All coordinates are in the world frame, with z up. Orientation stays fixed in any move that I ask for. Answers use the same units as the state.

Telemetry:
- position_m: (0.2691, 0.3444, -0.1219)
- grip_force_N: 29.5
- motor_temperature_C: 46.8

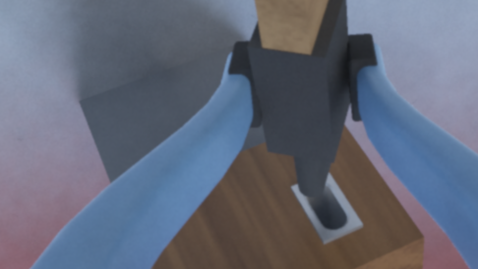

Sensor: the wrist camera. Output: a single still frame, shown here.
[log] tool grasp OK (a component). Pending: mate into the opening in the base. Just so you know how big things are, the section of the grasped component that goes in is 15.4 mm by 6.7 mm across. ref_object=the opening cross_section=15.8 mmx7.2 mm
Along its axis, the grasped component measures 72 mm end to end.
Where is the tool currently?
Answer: (0.2691, 0.3444, -0.1219)
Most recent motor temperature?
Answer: 46.8 C
